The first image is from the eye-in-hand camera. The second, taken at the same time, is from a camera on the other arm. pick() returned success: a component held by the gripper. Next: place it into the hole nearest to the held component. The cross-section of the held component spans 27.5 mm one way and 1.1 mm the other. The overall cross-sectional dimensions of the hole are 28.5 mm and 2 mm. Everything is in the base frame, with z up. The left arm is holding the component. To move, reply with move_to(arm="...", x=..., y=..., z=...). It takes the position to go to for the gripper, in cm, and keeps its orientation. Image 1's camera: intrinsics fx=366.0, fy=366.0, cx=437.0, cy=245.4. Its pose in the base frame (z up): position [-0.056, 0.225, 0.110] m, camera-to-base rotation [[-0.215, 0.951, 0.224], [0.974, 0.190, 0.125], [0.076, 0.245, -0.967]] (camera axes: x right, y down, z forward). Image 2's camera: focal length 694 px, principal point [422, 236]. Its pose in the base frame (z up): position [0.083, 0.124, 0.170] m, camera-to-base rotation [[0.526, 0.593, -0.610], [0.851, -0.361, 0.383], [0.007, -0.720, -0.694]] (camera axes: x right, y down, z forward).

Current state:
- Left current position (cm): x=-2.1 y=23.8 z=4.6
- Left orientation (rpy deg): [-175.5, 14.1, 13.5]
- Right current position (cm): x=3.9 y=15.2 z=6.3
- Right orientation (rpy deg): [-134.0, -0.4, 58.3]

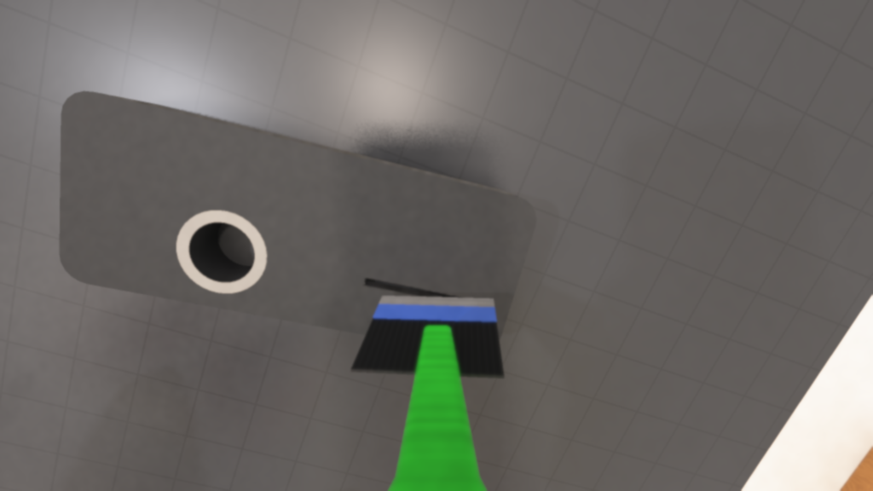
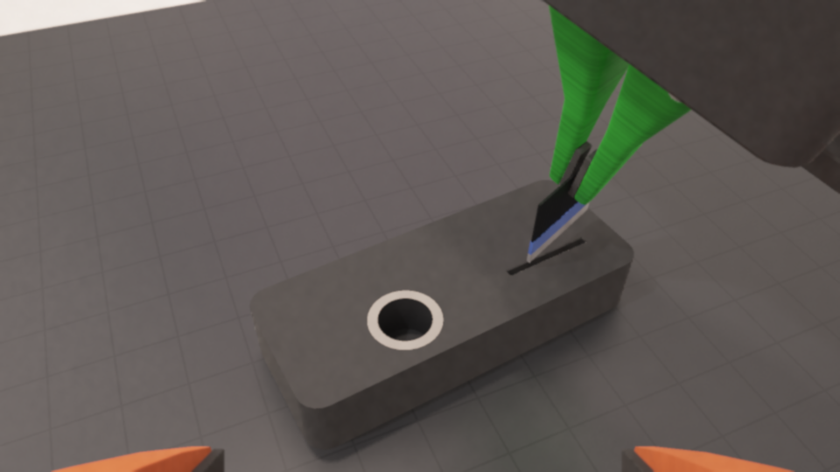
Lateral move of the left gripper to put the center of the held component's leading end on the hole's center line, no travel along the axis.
move_to(arm="left", x=-2.0, y=23.4, z=4.6)
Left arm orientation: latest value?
[-175.5, 14.1, 13.5]
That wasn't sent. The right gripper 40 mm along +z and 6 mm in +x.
move_to(arm="right", x=4.5, y=15.2, z=10.3)
